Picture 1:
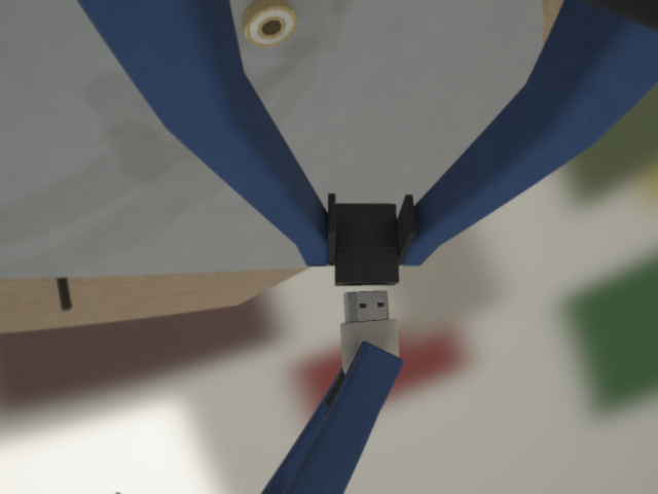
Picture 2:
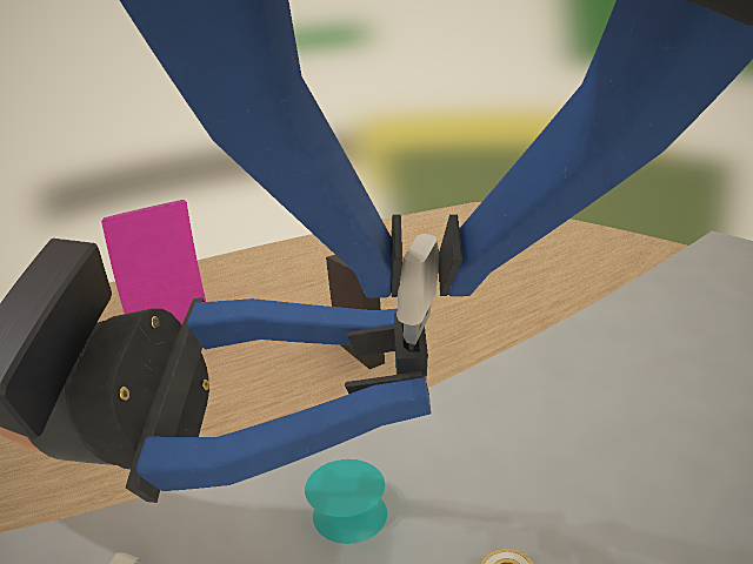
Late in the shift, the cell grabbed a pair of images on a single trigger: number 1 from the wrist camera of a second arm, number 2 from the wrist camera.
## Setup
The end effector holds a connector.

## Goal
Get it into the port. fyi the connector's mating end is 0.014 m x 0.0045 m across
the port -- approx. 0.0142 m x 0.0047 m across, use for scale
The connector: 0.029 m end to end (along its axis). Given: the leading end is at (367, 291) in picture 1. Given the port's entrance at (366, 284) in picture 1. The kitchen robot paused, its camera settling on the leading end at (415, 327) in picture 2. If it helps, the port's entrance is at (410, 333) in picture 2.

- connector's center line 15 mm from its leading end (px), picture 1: (370, 340)
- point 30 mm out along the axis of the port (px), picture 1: (366, 384)
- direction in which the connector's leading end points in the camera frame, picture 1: [-0.05, -0.98, 0.18]
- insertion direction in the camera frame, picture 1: [0.00, -0.98, 0.22]
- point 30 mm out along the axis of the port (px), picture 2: (410, 254)
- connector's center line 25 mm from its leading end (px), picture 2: (420, 259)
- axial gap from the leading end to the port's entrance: 2 mm
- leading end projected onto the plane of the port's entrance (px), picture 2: (415, 332)
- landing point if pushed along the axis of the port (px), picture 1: (367, 284)
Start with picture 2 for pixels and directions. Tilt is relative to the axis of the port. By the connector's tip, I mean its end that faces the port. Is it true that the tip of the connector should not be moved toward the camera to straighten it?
Yes
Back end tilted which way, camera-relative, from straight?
Away from the camera.
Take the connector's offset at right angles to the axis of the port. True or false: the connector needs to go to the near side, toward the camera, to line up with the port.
True
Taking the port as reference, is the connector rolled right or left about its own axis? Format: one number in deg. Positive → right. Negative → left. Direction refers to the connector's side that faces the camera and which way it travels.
-23
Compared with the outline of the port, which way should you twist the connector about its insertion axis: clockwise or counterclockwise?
Twist it counterclockwise.
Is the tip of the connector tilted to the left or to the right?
The tip is tilted to the left.
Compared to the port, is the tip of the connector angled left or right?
Left.
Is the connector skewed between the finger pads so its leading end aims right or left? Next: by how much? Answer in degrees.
0°
